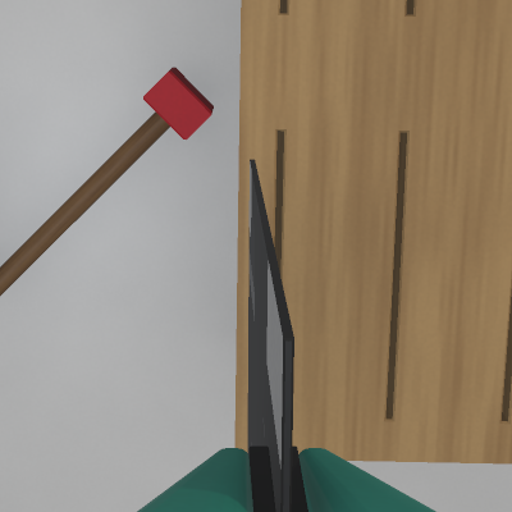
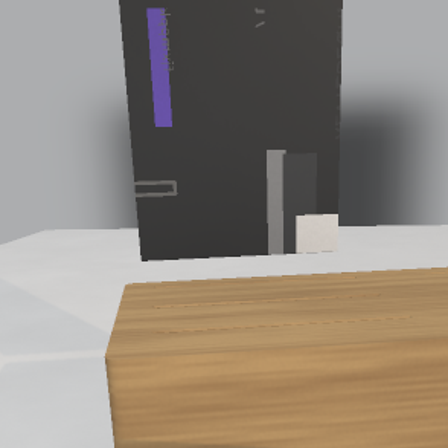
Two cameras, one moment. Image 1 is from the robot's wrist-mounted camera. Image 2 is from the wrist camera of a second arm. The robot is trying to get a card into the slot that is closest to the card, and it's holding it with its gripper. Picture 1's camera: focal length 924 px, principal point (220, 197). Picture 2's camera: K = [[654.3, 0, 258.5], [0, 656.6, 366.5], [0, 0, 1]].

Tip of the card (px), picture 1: (251, 310)
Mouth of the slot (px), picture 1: (277, 279)
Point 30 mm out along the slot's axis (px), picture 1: (285, 337)
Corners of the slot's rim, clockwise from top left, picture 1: (277, 137), (284, 137), (277, 412), (270, 412)
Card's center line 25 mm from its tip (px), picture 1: (256, 364)
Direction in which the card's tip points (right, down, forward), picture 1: [0.00, -0.21, 0.98]
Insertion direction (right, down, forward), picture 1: [0.02, -0.21, 0.98]
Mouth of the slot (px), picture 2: (257, 282)
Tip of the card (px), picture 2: (241, 256)
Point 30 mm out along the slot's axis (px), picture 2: (254, 166)
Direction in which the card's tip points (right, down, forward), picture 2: [0.02, 0.94, 0.35]
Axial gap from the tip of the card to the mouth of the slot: 6 mm
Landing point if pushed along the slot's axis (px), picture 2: (241, 279)
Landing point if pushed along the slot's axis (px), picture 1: (250, 298)
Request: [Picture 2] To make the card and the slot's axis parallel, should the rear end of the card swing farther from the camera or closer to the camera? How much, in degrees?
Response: 1° farther
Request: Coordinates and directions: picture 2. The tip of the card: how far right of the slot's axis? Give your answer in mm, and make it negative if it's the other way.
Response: -4
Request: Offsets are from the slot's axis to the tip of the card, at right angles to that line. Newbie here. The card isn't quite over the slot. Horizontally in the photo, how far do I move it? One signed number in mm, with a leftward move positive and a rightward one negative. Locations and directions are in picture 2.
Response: -4 mm
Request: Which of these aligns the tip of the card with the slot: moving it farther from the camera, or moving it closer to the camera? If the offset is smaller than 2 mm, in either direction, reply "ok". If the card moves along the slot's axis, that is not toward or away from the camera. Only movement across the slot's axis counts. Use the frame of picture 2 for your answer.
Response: Closer
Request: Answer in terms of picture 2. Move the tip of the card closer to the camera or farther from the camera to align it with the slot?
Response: Closer
